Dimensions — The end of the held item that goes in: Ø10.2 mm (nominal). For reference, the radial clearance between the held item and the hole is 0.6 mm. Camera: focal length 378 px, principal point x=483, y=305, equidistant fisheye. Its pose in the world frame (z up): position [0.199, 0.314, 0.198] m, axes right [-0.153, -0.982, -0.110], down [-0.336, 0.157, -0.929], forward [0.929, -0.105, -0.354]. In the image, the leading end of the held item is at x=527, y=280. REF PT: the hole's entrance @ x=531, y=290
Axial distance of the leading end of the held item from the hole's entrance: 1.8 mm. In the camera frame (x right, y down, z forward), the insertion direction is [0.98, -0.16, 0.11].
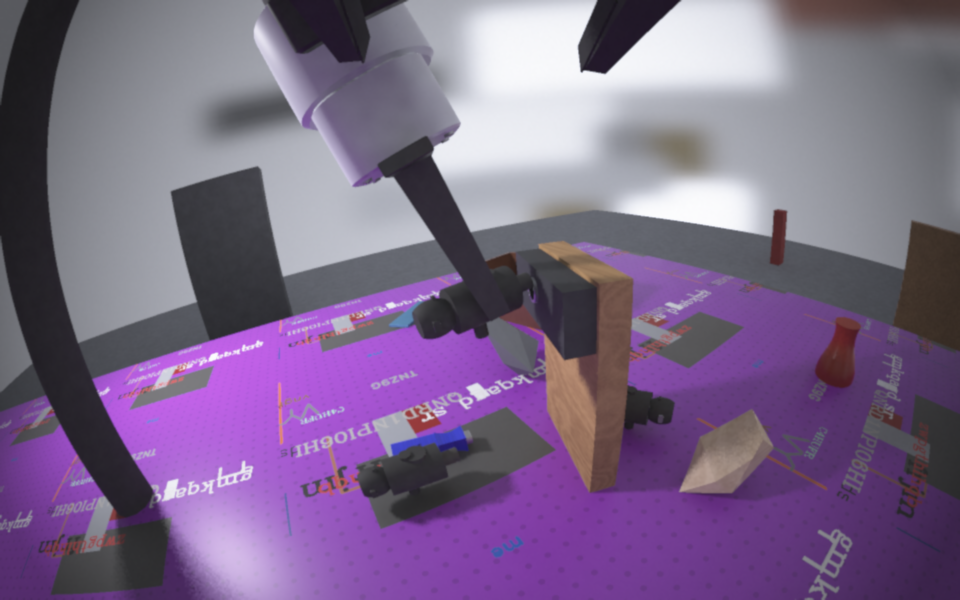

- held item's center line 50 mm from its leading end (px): x=450, y=312
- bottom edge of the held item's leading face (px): x=530, y=288
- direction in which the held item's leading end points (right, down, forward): [0.86, -0.36, 0.35]
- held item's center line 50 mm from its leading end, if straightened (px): x=441, y=293
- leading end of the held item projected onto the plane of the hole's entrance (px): x=530, y=279
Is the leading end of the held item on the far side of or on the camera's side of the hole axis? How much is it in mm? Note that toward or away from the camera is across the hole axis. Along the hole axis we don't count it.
Can't tell exactly from this view: probably between 7.0 mm to the camera's side and 4.0 mm to the far side. I'd look again from closer, or from another side.
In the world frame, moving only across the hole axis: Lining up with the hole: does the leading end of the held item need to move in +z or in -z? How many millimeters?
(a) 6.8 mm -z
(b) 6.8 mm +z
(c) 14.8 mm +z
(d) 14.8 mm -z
a
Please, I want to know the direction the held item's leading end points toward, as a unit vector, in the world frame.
[0.31, -0.94, 0.11]
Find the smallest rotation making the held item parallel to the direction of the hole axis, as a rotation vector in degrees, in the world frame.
[7, 0, -18]
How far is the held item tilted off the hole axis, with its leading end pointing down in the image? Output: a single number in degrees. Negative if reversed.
-12
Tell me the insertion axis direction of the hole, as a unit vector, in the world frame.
[0.00, -1.00, 0.00]
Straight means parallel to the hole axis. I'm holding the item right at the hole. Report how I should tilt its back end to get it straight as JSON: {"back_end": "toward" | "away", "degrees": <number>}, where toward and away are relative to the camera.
{"back_end": "away", "degrees": 15}
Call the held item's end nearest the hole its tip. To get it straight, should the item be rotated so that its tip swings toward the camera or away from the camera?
Toward the camera
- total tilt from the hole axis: 20°
